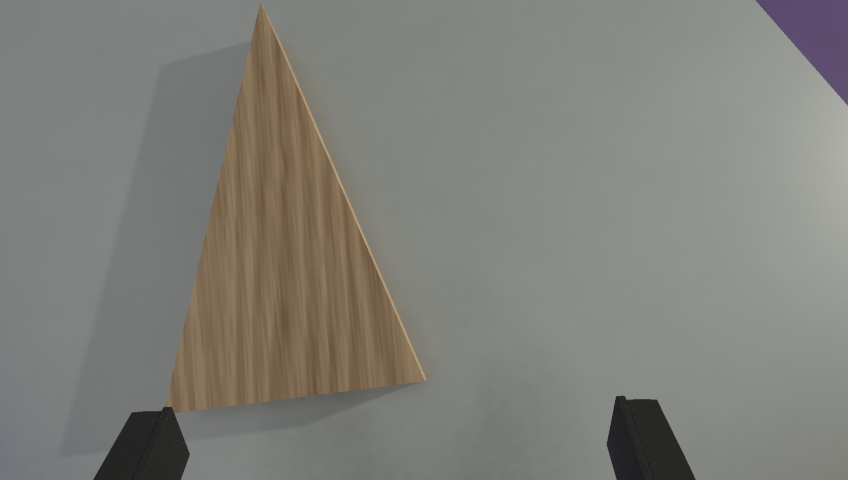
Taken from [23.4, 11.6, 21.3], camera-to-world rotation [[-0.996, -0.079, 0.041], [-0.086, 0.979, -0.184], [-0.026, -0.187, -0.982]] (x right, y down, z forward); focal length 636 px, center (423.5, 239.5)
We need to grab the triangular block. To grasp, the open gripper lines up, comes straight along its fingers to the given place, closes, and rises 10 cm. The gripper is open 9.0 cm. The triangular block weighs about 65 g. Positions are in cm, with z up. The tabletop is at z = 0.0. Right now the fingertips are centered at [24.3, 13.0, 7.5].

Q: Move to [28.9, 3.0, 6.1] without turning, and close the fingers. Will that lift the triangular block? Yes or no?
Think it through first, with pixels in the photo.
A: Open fingertips: [90, 21] and [429, 8]
Their height above the table: 6.1 cm
Way in: clear.
Between the pads: nothing. They close 4.8 cm to the side of it.
Answer: No
